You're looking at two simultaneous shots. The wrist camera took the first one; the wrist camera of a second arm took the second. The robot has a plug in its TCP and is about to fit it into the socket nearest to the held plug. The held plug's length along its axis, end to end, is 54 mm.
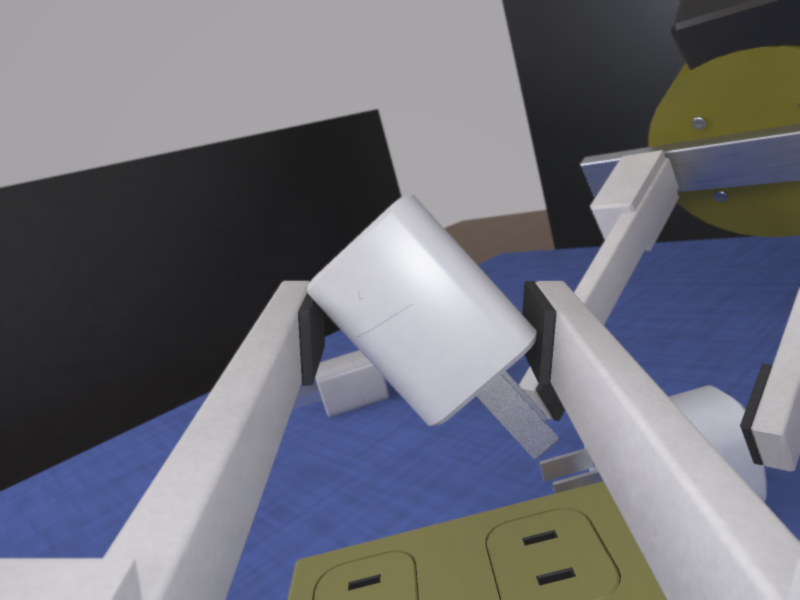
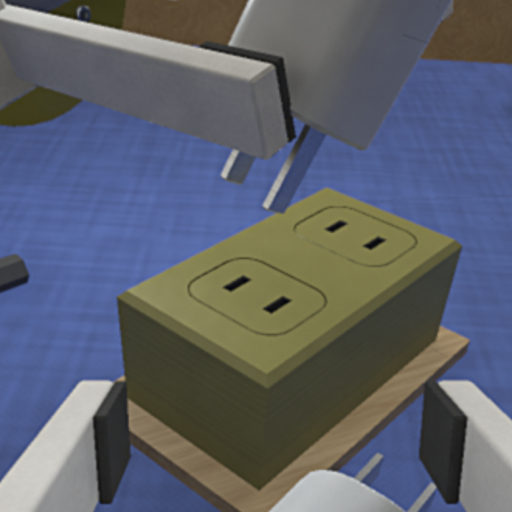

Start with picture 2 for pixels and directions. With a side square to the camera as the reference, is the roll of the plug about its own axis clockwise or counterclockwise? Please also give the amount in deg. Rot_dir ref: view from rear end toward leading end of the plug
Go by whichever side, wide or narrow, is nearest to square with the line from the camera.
34.4° clockwise

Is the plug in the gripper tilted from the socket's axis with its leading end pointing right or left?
left

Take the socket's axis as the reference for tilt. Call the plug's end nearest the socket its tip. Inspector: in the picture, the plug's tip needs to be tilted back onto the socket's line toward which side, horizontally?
Right

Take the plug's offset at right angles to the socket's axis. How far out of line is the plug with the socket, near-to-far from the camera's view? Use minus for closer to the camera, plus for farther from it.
-4 mm

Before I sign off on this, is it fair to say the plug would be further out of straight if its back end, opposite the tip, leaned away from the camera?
Yes

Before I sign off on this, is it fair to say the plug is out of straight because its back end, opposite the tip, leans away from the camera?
Yes
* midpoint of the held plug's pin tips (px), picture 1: [541, 437]
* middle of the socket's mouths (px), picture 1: [547, 556]
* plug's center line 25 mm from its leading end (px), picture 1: [460, 347]
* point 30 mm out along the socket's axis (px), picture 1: [516, 431]
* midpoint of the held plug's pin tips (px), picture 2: [251, 196]
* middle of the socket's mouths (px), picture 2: [256, 293]
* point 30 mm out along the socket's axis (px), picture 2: [264, 173]
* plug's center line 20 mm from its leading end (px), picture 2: [298, 103]
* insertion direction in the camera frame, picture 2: [-0.04, 0.74, 0.68]
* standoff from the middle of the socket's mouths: 27 mm
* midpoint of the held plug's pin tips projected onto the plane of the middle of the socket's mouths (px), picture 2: [246, 303]
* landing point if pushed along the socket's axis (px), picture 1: [567, 548]

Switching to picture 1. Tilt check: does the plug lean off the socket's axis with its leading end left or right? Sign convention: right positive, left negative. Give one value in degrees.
+28.1

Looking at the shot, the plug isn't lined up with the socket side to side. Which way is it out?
Right

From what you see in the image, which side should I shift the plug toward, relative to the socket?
The left

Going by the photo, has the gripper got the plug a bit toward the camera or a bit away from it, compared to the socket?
A bit away from the camera, 1 mm.

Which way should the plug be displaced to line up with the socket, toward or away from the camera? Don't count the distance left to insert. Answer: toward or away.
toward
